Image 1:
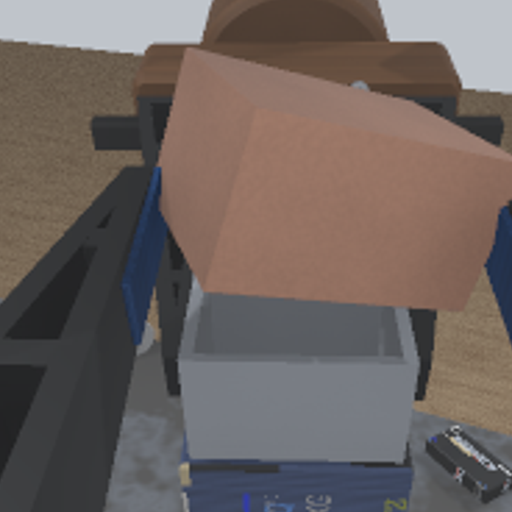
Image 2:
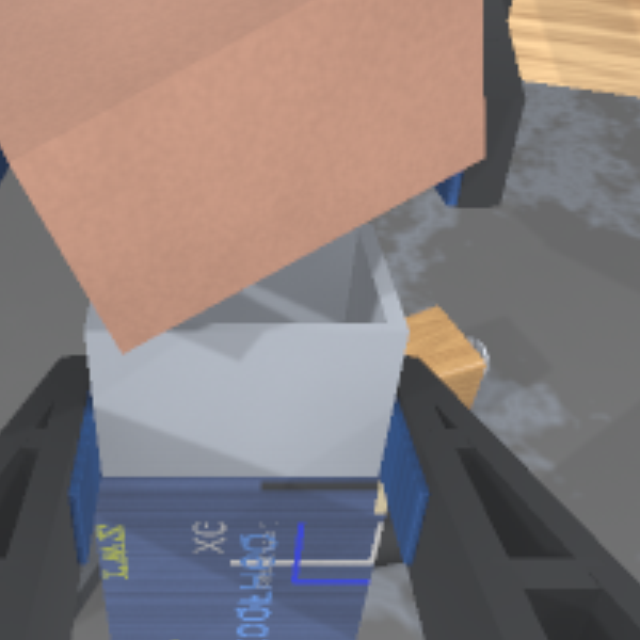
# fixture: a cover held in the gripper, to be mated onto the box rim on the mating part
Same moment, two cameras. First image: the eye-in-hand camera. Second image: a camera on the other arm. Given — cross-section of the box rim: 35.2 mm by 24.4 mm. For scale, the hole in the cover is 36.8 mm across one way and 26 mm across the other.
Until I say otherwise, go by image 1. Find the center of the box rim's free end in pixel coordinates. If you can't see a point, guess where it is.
(297, 307)
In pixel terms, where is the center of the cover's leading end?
(300, 251)
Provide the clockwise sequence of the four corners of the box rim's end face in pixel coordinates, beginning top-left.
(196, 261), (397, 263), (419, 364), (177, 360)
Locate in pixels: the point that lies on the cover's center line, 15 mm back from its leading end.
(333, 159)
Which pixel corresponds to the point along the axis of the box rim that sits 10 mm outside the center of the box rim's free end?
(298, 257)
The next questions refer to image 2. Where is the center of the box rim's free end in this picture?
(242, 272)
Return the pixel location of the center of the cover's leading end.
(242, 184)
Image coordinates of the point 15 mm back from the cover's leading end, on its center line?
(202, 59)
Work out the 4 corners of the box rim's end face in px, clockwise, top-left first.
(105, 223), (372, 223), (409, 330), (84, 330)
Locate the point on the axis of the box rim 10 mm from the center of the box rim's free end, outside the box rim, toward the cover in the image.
(245, 193)
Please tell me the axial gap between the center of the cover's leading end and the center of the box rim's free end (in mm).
11.1
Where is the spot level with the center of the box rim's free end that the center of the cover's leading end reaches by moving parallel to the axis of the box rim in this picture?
(239, 272)
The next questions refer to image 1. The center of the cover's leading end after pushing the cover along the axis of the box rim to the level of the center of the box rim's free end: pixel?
(299, 307)
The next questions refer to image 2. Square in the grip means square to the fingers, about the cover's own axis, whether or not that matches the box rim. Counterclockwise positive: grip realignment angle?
-23.5°
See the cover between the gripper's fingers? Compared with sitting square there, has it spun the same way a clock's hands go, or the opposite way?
It has spun the opposite way to a clock's hands, by 23.5°.
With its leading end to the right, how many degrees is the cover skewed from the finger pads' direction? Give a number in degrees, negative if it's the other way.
16.9
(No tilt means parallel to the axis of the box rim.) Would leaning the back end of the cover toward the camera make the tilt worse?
Yes
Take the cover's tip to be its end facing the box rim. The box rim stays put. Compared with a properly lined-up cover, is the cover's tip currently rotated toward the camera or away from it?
The tip is rotated 13.7° away from the camera.
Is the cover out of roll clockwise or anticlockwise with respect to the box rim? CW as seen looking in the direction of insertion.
anticlockwise
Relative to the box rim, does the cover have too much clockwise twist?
No.
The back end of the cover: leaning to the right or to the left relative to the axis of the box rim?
left
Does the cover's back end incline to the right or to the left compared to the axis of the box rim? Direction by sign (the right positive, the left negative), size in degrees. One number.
-16.1
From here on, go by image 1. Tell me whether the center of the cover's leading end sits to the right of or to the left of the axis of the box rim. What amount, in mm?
0.4 mm right
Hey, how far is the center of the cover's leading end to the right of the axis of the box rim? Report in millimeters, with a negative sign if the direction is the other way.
0.4
